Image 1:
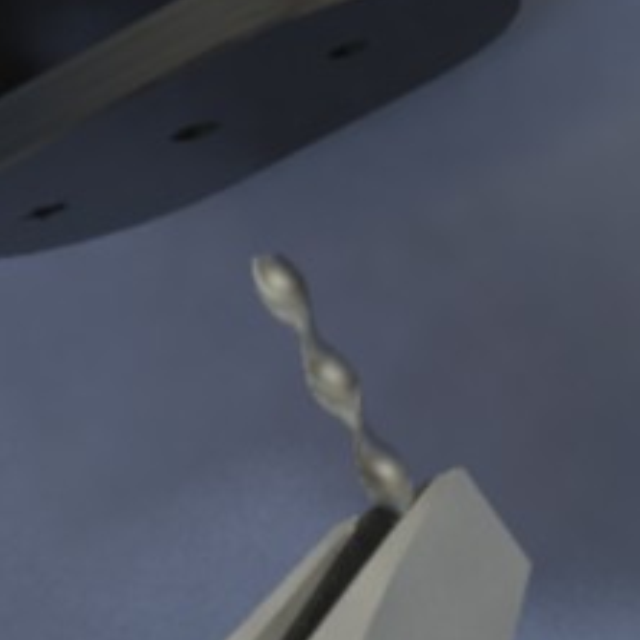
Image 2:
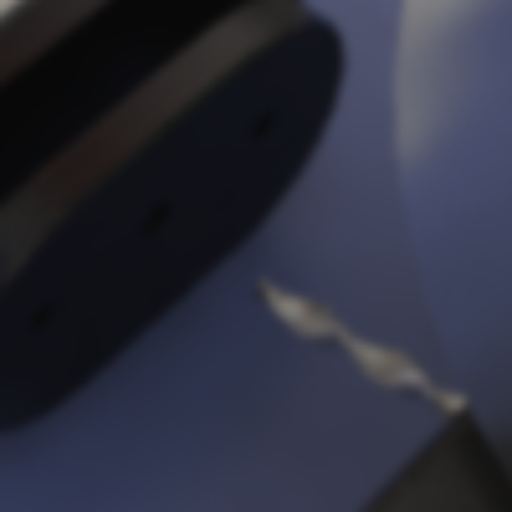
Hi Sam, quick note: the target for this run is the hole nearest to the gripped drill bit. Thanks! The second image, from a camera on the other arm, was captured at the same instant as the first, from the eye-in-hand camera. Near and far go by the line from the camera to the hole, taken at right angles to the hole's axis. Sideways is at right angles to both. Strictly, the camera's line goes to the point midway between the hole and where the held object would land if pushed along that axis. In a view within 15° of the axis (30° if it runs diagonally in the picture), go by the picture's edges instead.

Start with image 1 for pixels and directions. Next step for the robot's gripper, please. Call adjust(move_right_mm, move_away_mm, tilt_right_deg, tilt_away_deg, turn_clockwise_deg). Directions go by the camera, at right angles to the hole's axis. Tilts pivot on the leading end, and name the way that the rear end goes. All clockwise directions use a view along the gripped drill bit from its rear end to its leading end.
adjust(-1.1, 0.0, -5, 3, 0)
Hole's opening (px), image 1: [195, 131]
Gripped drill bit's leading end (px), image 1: [266, 257]
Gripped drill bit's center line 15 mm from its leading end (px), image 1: [355, 420]
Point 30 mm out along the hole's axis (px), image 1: [341, 473]
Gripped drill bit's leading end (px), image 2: [259, 288]
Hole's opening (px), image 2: [156, 218]
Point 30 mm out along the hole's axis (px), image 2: [411, 410]
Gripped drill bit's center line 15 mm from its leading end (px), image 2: [398, 373]
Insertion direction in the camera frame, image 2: [-0.73, -0.50, 0.46]
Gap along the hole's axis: 11.7 mm
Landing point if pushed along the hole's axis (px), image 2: [163, 216]
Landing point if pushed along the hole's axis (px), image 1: [210, 126]
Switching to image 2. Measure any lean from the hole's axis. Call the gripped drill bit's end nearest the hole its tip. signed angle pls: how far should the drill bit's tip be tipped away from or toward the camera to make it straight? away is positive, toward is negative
+2.5°
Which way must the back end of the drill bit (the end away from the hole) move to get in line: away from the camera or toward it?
Toward it
